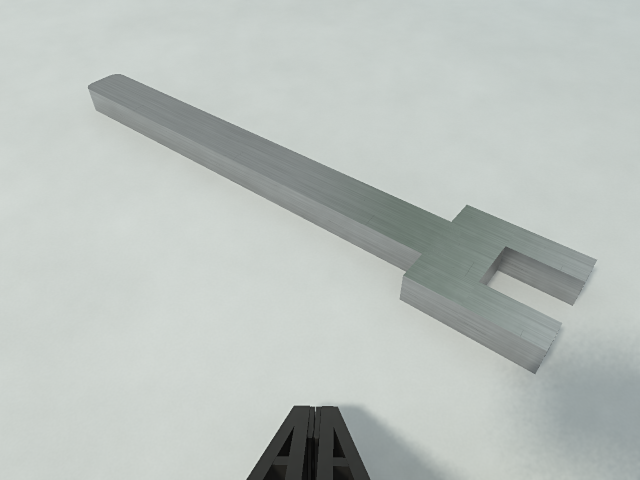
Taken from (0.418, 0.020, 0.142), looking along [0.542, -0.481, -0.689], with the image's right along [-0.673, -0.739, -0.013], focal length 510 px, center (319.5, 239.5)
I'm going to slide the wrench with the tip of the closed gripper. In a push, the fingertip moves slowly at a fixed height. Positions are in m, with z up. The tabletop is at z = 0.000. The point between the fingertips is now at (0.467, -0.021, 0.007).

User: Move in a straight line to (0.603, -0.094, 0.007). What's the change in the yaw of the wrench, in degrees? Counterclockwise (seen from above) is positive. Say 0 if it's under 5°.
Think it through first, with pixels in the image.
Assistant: The push goes from (315, 435) to (241, 137).
In the image, it goes mostly up.
The center of mass is at (296, 182).
The push's line passes left of the center of mass.
Pushing up, left of the center of mass, turns it clockwise.
Answer: -11
